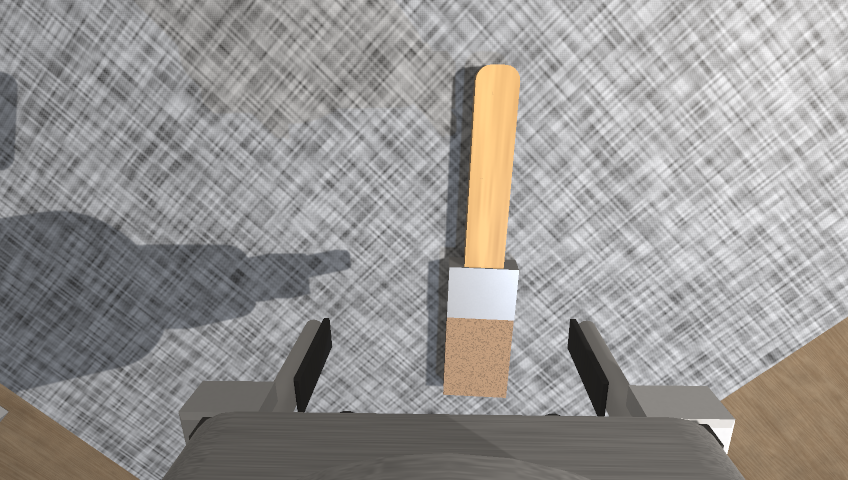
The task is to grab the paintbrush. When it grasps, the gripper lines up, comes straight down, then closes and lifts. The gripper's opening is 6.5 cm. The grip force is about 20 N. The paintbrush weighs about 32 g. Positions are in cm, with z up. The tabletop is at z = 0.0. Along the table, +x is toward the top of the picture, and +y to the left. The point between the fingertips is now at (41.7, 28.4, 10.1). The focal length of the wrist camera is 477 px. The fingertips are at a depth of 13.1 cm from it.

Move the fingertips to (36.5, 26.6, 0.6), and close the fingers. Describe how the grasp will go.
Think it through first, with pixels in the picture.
Open fingertips: (417, 328) and (549, 329)
Their height above the table: 0.6 cm
Way in: clear.
The fingers overlap it by 0.6 cm from their tips.
Width at the pads: 3.1 cm
Once gripped, the pads press on it head-on.
Weight: about 32 g
Center of mass: (483, 264), 3.5 cm horizontally from the middle of where it's gripped
The pads can hold that.
Answer: It's held firmly, and lifts cleanly.
